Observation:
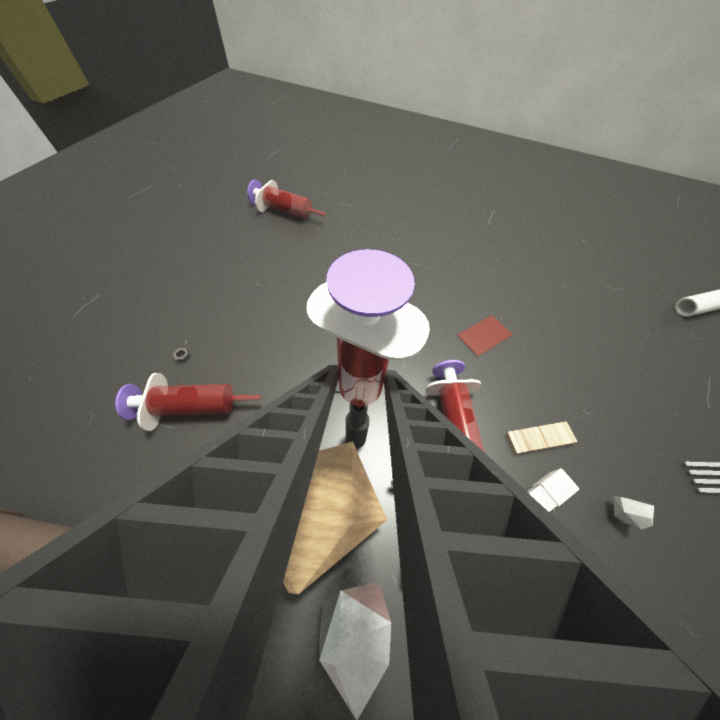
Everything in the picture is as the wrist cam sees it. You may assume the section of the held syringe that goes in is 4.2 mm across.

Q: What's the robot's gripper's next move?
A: It's lined up and straight, so slide it straight in.

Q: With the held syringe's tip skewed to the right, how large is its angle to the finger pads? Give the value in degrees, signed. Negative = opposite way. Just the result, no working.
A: 0

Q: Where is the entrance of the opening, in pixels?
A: (358, 405)

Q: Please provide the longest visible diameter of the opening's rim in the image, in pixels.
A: 13

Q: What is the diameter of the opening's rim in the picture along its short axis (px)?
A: 12

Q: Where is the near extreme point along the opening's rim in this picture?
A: (358, 411)

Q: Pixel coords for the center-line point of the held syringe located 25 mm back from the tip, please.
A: (361, 381)

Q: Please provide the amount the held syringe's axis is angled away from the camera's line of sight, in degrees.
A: 23

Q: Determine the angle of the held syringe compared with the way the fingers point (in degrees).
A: 47

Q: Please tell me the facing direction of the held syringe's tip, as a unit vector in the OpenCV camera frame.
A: [-0.04, 0.51, 0.86]

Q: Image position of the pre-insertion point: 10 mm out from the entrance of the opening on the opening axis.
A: (359, 397)

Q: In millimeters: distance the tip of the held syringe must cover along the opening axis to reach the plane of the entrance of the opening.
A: 2.8 mm

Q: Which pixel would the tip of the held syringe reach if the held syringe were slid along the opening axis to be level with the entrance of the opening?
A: (358, 406)

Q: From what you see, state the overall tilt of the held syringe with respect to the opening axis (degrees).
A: 0
